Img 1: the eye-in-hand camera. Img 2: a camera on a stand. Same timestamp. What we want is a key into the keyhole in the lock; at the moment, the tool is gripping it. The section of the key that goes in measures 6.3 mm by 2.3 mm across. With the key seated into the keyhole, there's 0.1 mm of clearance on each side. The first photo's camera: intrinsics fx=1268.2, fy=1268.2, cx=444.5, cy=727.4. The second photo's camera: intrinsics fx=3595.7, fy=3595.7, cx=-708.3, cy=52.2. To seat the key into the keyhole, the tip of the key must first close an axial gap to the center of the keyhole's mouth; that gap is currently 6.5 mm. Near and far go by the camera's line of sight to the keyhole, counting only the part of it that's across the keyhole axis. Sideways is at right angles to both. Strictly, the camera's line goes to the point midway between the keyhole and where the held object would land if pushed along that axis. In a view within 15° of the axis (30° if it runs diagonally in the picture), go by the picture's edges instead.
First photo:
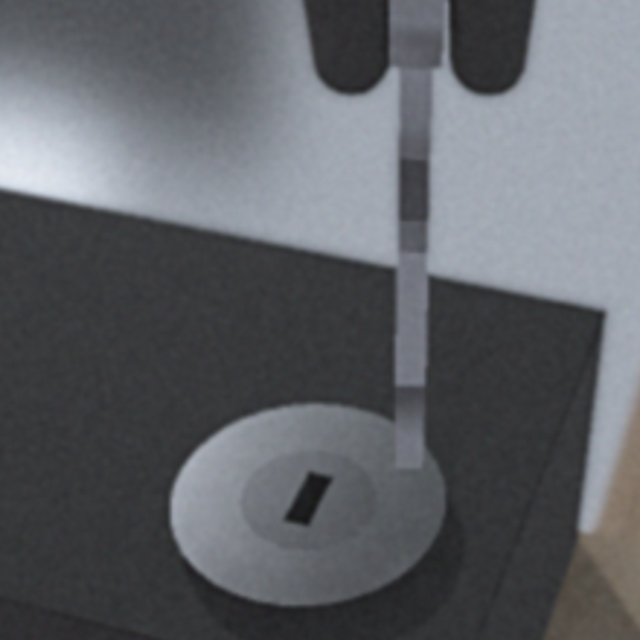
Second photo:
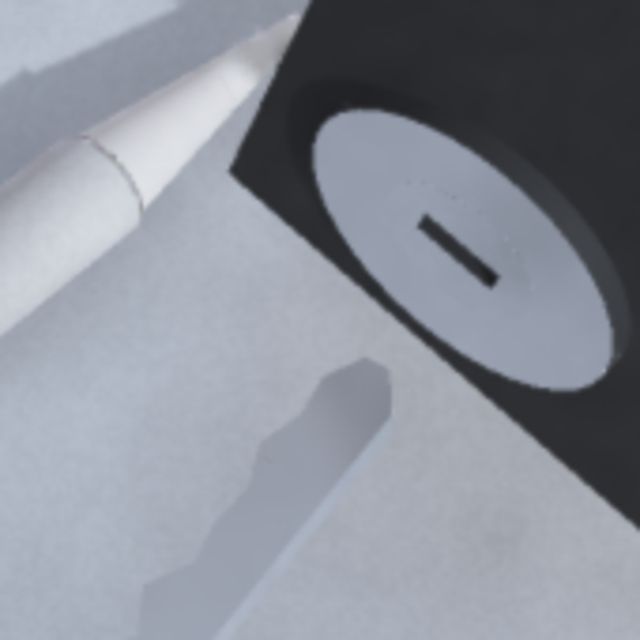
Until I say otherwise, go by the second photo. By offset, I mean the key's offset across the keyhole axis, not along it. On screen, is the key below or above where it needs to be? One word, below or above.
below
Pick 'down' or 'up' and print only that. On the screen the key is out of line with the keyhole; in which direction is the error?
down
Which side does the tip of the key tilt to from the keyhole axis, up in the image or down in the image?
up
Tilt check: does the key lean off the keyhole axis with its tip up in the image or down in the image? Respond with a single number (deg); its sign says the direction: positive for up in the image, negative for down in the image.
6
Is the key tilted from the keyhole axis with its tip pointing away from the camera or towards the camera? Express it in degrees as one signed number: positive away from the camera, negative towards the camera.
0
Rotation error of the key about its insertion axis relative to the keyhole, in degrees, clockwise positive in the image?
-19
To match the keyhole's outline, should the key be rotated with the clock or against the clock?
with
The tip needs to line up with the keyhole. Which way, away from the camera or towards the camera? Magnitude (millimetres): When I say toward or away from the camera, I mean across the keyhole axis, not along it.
9.3 mm towards
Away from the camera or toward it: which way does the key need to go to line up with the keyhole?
toward
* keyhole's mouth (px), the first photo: (308, 499)
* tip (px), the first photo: (408, 460)
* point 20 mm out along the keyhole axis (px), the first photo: (285, 317)
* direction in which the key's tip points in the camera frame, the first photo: [-0.04, 0.63, 0.77]
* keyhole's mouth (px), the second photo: (458, 251)
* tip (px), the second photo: (378, 371)
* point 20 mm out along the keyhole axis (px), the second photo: (266, 439)
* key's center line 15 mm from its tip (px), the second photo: (254, 525)
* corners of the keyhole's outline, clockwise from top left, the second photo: (425, 211), (501, 276), (491, 290), (416, 226)
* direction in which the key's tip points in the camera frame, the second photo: [0.66, -0.69, 0.30]
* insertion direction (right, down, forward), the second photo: [0.74, -0.62, 0.27]
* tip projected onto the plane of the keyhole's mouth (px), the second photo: (437, 312)
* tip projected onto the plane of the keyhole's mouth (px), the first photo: (410, 513)
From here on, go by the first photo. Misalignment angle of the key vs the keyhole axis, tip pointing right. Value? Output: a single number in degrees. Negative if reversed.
-3
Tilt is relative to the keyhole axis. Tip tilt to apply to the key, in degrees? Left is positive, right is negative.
-3°
